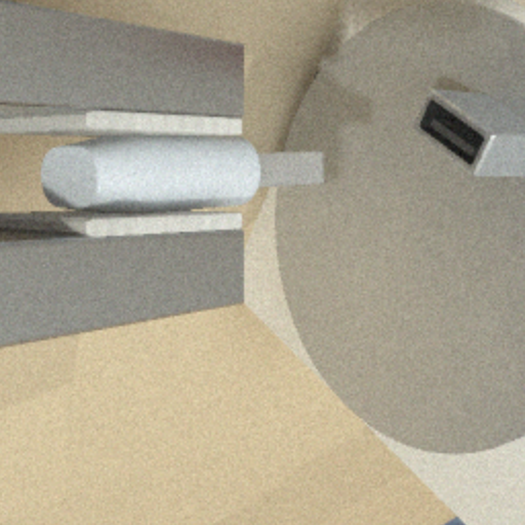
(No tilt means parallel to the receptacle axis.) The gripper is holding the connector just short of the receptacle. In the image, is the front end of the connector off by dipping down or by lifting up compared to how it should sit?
up
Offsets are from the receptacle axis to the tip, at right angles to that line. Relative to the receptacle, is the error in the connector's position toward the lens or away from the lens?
Away from the lens
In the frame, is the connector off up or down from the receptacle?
down
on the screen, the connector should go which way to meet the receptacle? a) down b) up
b
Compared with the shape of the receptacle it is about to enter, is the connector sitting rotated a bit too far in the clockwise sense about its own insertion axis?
No
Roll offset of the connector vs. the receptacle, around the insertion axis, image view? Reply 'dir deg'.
ccw 30.7
